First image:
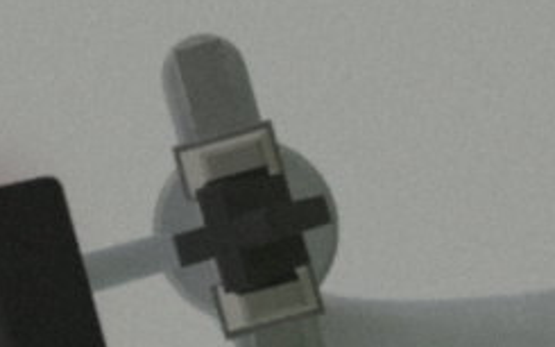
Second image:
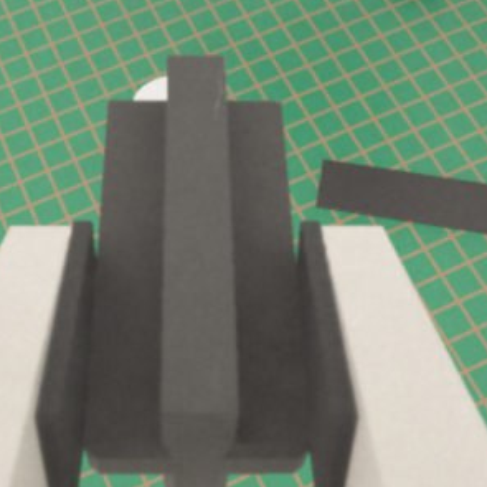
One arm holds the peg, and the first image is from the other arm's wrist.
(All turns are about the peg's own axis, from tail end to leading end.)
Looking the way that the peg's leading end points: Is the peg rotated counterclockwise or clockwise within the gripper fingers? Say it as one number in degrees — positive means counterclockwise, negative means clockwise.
-1.2
